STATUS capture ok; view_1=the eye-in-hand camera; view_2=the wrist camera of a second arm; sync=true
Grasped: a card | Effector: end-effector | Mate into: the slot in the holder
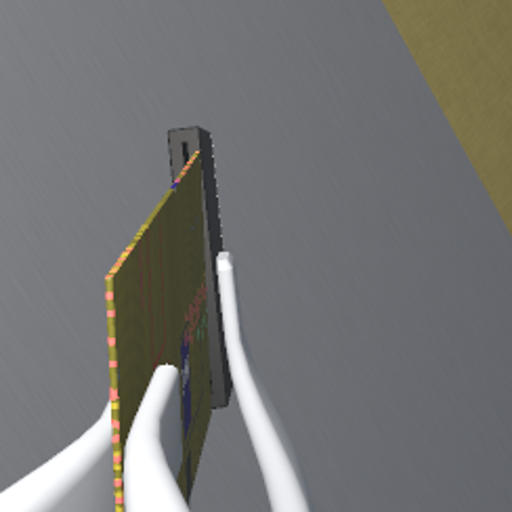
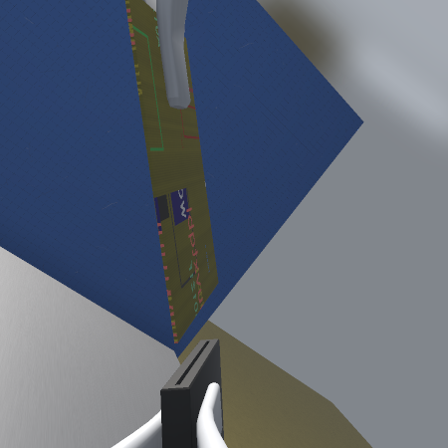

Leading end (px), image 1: (203, 282)
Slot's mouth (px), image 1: (196, 265)
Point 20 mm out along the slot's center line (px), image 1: (188, 275)
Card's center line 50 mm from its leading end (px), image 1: (165, 381)
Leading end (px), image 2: (200, 308)
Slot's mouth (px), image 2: (195, 358)
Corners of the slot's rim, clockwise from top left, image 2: (206, 341), (209, 341), (180, 383), (175, 383)
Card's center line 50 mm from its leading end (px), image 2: (177, 142)
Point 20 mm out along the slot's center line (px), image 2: (192, 292)
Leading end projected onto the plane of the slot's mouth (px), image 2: (202, 360)
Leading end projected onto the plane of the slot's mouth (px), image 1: (209, 274)
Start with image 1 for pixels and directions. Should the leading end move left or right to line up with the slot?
Left
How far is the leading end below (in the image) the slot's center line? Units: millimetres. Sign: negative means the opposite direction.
2
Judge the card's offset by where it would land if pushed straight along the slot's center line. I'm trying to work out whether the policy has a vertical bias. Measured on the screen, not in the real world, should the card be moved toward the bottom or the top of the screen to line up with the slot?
Top
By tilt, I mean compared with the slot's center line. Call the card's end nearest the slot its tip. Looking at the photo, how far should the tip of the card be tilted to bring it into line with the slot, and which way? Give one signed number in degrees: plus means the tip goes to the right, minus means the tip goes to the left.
-2°
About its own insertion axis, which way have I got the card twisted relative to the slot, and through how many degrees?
Clockwise, through 5 degrees.
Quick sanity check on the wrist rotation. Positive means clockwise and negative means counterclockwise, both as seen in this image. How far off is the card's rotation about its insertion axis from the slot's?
5°
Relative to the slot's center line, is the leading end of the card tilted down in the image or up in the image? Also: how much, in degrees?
Up, 11°
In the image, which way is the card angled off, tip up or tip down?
Tip up
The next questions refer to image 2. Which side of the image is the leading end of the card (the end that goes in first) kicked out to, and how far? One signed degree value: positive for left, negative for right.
-5°
